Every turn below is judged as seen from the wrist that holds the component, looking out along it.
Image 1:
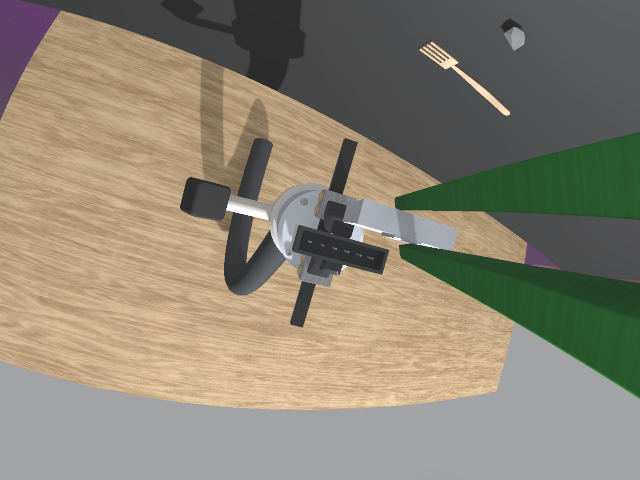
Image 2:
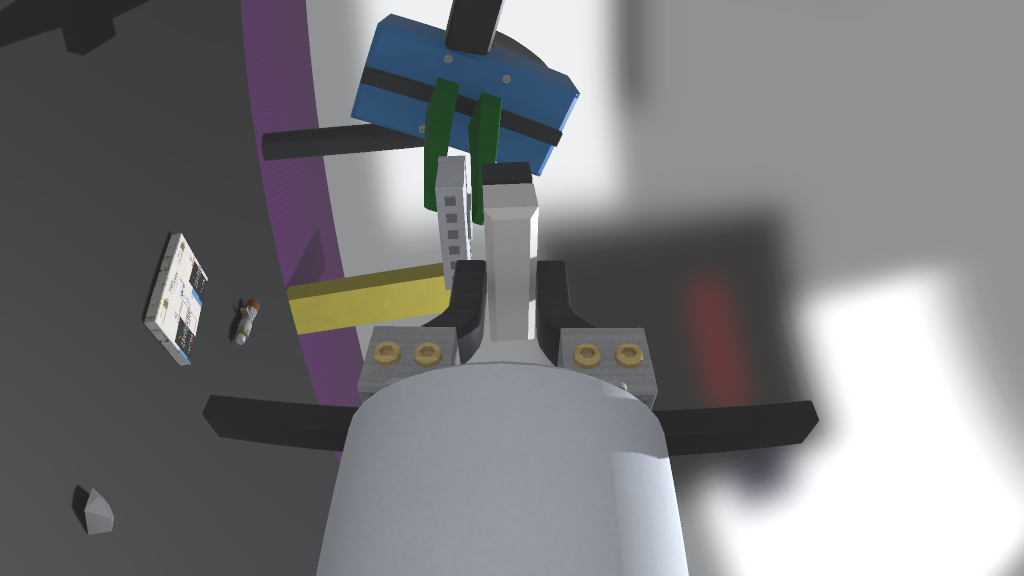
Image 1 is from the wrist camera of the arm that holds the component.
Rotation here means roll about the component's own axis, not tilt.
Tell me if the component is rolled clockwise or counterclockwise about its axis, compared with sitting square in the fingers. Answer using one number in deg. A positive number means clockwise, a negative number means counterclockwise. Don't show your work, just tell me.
22.5
